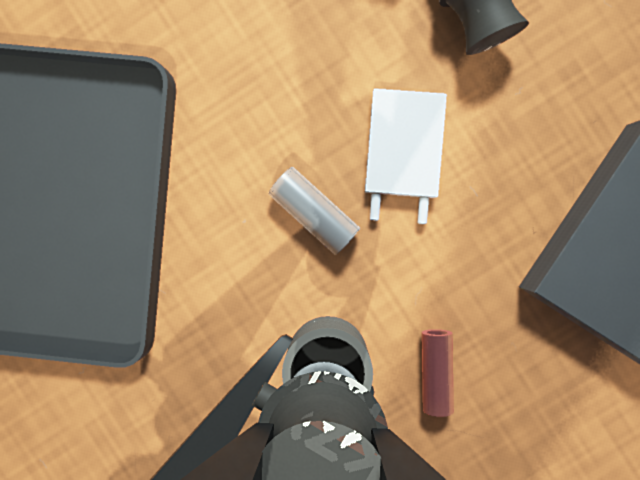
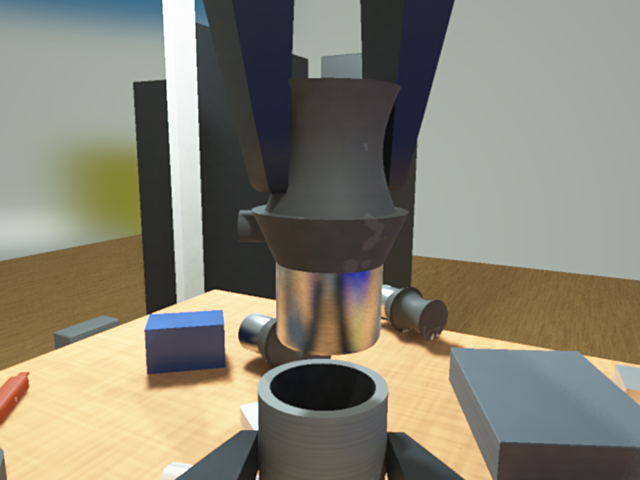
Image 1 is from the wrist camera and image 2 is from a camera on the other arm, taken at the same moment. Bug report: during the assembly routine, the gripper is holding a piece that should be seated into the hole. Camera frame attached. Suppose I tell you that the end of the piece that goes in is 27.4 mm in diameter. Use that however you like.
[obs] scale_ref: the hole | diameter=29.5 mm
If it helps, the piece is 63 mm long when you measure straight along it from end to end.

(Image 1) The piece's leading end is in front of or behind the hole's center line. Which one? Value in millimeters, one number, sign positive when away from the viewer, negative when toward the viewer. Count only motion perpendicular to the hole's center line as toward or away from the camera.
4.6
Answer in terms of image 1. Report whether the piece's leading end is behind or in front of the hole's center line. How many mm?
behind, 4.6 mm
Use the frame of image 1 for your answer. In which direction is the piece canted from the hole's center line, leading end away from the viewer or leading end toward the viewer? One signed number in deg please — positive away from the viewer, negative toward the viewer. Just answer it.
-1
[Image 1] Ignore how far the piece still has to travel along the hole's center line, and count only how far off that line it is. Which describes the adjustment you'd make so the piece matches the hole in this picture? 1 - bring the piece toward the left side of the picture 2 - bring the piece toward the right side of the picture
2
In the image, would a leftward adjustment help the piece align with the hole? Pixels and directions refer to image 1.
No
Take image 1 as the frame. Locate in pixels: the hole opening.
[327, 373]
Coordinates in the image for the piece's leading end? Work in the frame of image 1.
[324, 398]
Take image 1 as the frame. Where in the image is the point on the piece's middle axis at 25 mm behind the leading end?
[322, 425]
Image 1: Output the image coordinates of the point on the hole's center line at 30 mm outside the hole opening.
[327, 398]
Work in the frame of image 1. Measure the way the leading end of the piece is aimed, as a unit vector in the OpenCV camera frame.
[0.02, -0.02, 1.00]
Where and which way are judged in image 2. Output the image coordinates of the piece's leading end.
[328, 335]
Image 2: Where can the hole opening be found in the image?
[322, 384]
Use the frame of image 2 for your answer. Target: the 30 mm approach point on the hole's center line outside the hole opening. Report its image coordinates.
[323, 279]
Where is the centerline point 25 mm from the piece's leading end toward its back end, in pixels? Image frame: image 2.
[329, 242]
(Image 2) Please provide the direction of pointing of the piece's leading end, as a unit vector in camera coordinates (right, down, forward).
[-0.01, 0.99, 0.17]
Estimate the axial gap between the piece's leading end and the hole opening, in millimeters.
15.9 mm
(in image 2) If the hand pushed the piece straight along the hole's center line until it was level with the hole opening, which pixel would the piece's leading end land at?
[327, 392]
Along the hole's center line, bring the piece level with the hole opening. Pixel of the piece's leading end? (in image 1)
[324, 385]
